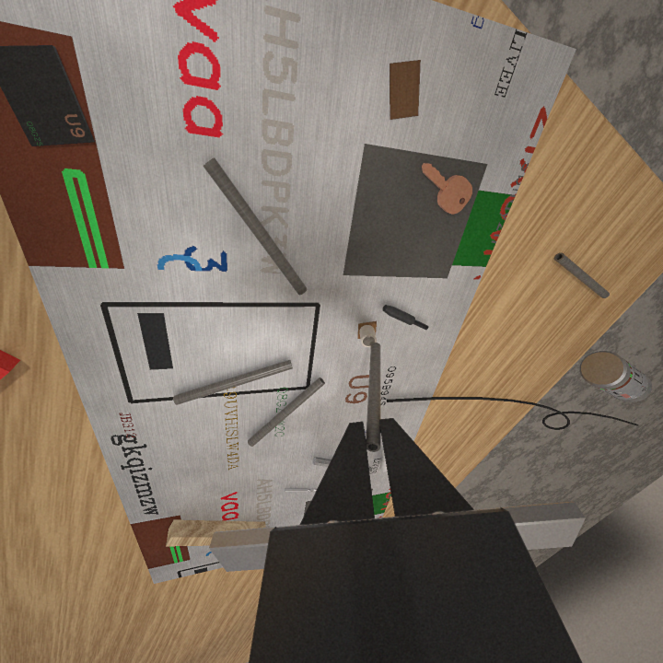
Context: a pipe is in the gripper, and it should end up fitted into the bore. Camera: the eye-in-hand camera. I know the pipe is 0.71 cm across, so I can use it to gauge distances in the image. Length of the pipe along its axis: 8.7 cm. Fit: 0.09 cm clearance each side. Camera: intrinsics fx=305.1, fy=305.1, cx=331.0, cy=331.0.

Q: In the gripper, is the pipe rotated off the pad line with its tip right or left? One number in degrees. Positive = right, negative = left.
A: 8
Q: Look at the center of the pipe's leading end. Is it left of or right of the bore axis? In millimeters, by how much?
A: Right, 4.1 mm
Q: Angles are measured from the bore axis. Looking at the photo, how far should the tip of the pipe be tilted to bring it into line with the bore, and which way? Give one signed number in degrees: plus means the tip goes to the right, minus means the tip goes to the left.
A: -7°
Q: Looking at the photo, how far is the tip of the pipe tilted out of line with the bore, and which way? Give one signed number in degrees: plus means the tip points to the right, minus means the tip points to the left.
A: 7°
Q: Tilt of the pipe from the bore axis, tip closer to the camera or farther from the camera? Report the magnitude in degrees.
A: Farther, 5 deg
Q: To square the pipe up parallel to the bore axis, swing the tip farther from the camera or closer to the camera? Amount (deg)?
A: Closer, 5 deg
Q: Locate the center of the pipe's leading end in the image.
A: (375, 346)
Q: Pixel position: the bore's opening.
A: (368, 341)
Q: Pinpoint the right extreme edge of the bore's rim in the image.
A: (374, 340)
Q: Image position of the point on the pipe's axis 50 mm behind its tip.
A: (374, 394)
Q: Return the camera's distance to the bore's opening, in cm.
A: 22.5 cm
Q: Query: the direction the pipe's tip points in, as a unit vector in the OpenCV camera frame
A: [0.14, -0.51, 0.85]
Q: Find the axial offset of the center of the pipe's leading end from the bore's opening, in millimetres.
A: 6.9 mm
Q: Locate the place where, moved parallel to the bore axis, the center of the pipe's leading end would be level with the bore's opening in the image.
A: (374, 341)
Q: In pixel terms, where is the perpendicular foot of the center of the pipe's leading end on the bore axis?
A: (369, 346)
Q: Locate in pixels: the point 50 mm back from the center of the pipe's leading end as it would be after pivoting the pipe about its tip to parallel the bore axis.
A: (386, 398)
